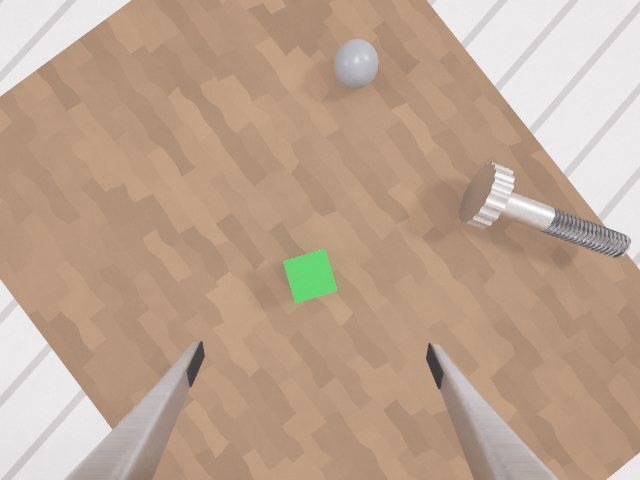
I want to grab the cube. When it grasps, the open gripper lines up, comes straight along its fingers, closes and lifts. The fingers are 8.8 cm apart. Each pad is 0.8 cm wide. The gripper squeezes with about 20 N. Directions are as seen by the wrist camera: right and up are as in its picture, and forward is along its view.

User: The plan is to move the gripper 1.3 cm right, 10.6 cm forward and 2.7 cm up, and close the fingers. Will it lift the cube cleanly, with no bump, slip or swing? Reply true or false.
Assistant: false

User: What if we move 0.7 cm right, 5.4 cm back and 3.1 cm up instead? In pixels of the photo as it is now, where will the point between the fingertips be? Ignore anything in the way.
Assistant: [340, 294]

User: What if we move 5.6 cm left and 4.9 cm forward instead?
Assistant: [213, 320]
